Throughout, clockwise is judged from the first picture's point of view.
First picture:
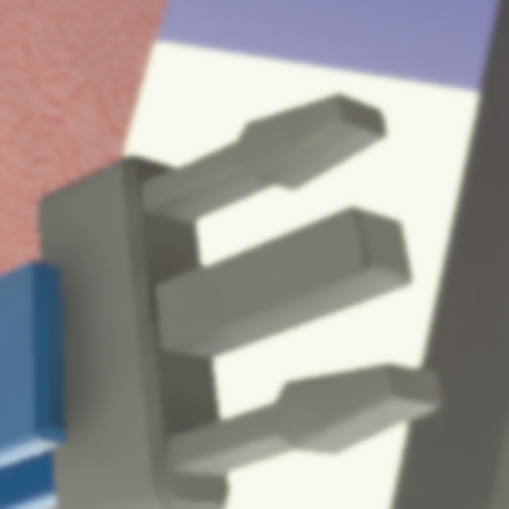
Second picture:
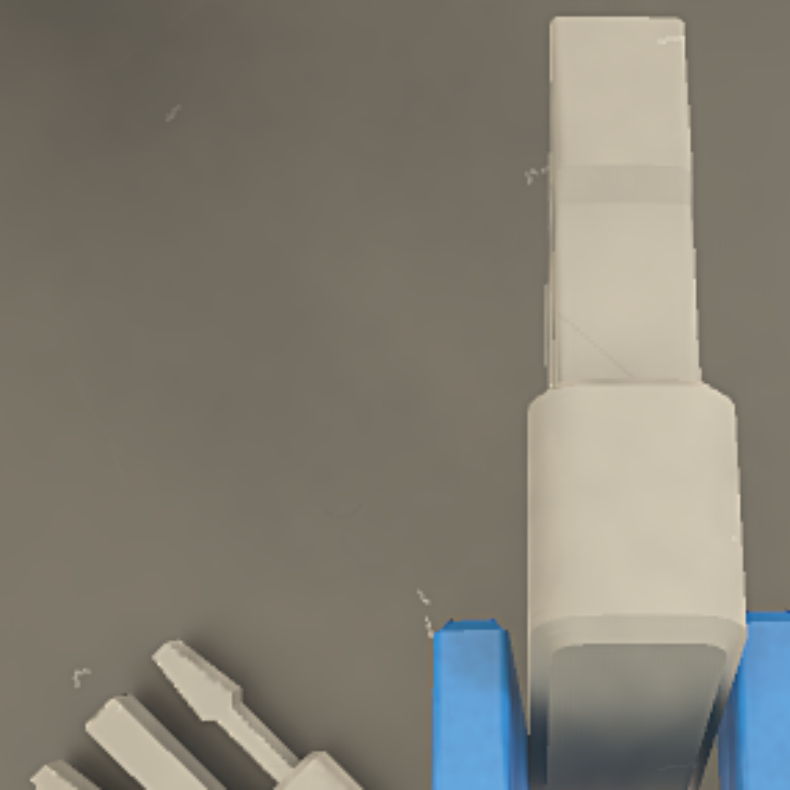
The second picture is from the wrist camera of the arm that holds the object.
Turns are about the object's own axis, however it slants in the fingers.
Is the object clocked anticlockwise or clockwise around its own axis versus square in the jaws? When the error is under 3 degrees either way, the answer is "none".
Anticlockwise
